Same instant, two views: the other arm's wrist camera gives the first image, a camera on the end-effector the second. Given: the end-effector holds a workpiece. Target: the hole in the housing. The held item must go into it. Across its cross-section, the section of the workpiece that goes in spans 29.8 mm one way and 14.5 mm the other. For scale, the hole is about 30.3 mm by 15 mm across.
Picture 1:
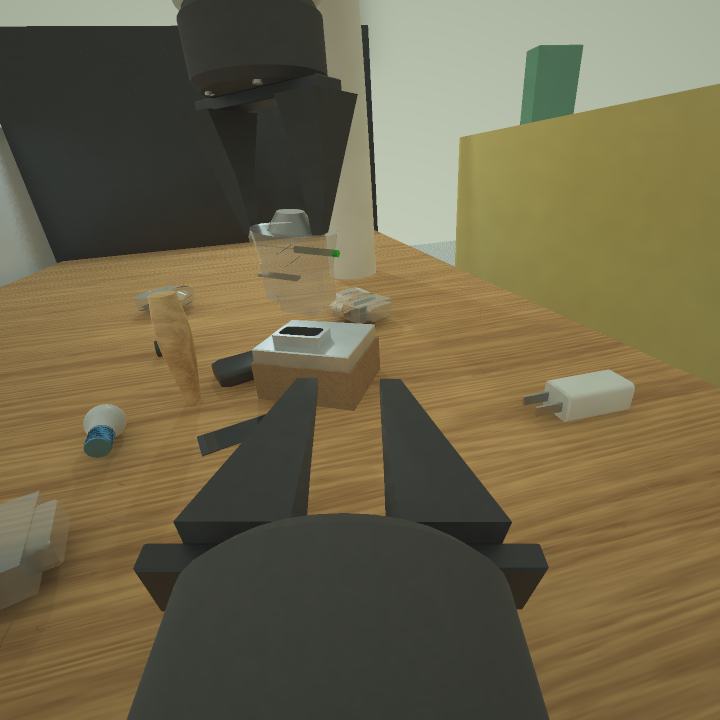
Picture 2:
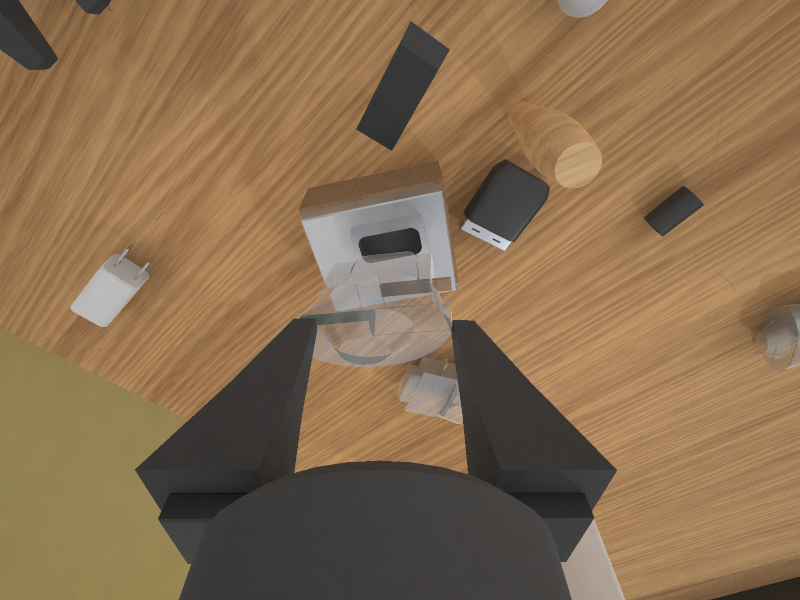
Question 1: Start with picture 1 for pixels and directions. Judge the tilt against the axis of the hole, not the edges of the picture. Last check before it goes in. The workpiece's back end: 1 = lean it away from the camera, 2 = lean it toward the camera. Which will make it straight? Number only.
1

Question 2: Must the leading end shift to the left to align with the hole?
Yes

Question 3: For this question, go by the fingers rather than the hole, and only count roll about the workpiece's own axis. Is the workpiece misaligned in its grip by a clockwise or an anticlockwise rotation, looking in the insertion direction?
Anticlockwise

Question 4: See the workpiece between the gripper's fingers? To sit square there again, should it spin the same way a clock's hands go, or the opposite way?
It should spin the same way as a clock's hands, by 11°.

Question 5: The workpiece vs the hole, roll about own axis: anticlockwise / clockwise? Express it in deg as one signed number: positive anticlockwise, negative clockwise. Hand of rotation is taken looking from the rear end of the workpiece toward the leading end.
-2

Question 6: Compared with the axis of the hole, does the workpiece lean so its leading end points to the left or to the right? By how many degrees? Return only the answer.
1° left

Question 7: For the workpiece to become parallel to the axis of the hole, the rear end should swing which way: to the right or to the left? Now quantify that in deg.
1° left

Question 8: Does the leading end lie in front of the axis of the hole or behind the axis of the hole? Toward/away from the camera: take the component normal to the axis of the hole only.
Behind

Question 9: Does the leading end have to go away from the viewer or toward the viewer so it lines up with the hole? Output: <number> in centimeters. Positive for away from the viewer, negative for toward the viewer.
-0.1
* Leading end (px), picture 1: [302, 309]
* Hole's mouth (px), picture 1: [301, 331]
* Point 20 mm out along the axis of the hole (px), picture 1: [297, 303]
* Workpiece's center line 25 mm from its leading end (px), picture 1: [298, 274]
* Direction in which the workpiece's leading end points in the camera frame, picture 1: [0.03, 0.82, 0.56]
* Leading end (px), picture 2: [387, 267]
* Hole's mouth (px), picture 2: [390, 245]
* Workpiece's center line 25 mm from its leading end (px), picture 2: [380, 293]
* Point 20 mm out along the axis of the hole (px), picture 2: [390, 267]
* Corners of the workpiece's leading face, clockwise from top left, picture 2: [354, 257], [415, 250], [419, 277], [360, 283]
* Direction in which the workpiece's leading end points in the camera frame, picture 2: [0.09, -0.50, 0.86]
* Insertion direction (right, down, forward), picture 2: [-0.02, -0.59, 0.80]
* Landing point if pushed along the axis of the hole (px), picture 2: [387, 251]
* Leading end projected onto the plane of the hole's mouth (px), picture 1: [305, 329]
